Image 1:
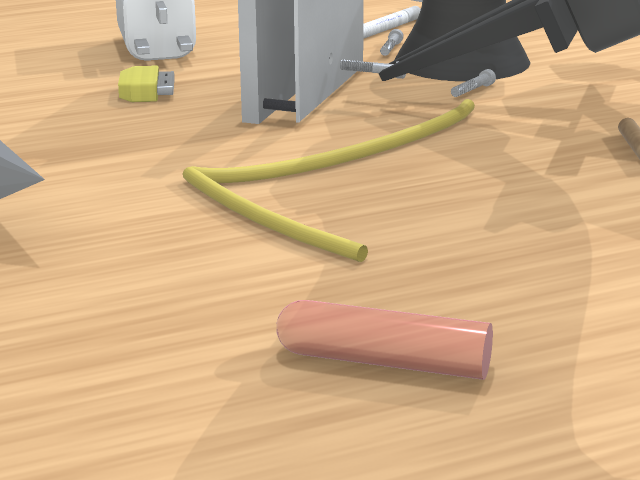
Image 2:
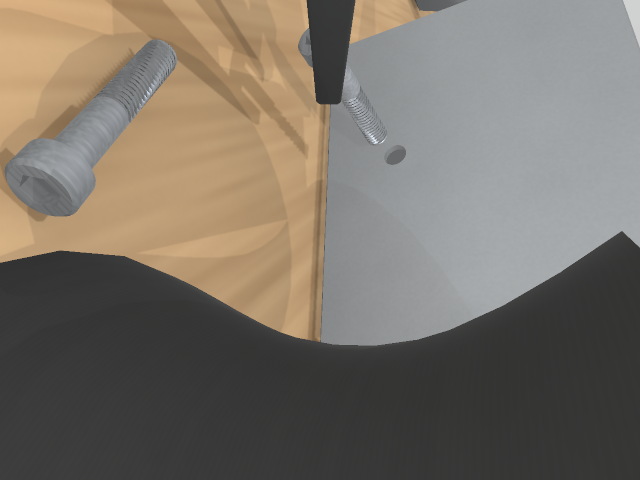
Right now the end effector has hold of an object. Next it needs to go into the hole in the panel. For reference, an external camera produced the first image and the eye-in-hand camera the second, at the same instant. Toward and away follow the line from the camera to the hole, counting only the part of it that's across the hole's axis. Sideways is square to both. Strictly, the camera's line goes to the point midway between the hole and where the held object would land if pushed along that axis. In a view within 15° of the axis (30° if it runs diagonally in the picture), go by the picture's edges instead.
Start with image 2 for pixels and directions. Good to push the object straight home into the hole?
Not yet. Move the object 1.2 mm right and 2.2 mm toward the camera. Then push it straight in.
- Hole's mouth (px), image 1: (330, 58)
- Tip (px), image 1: (341, 64)
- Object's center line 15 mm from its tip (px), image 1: (372, 67)
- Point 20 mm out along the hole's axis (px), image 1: (371, 62)
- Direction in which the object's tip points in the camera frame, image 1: [-0.94, -0.13, 0.31]
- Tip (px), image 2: (377, 137)
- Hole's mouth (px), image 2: (395, 154)
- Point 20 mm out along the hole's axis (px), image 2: (361, 99)
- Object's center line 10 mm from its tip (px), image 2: (360, 109)
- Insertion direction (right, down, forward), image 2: [0.45, 0.43, 0.78]
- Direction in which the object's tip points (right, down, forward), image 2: [0.45, 0.43, 0.78]
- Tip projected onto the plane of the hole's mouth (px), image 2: (386, 151)
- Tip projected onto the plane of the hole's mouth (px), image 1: (329, 63)
